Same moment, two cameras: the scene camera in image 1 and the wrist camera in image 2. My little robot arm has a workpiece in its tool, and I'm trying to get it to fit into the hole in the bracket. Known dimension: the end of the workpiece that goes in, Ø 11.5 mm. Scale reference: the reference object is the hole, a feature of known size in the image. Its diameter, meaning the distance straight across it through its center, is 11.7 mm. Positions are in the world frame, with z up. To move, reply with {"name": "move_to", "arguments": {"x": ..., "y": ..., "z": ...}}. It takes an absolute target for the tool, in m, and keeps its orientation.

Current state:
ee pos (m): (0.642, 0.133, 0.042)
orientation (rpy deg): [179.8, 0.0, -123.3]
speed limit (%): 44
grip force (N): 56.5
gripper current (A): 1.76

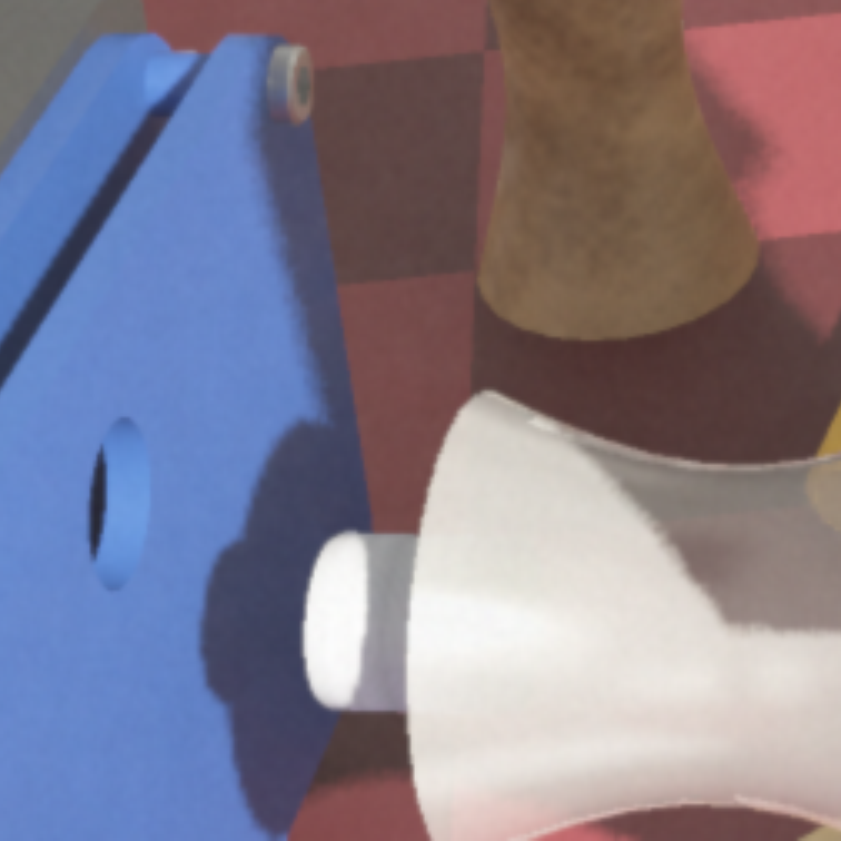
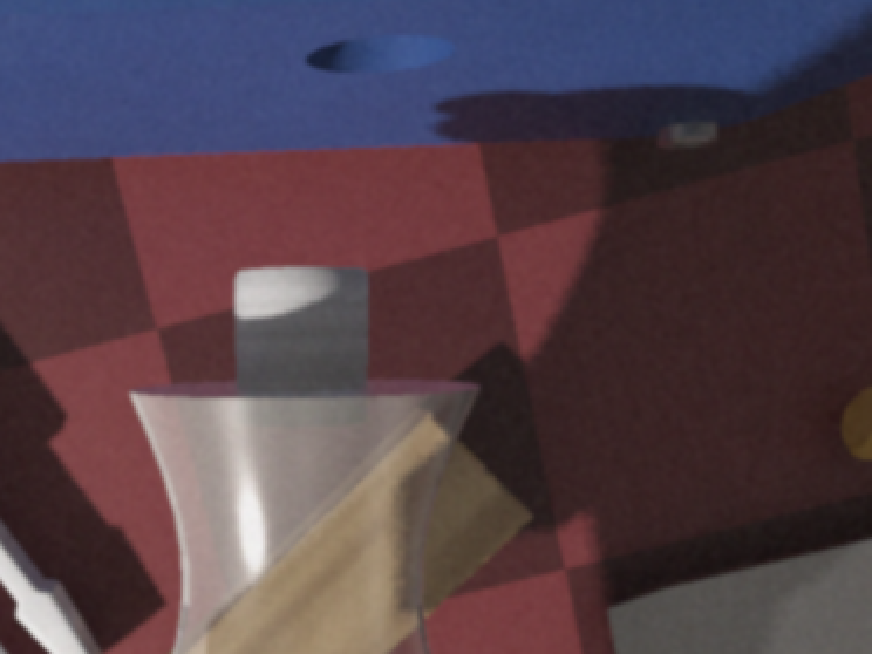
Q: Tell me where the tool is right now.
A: (0.642, 0.133, 0.042)
